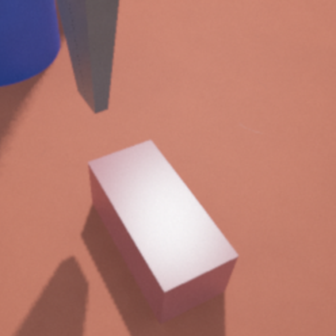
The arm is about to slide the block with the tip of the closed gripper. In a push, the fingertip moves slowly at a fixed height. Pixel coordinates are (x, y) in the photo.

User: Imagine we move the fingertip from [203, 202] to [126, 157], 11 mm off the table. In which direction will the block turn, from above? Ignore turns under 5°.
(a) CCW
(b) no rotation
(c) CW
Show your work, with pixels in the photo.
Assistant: In the photo, it goes mostly left.
The center of mass is at [155, 225].
The push's line passes above the center of mass.
Pushing left, above the center of mass, turns it counterclockwise.
Answer: a
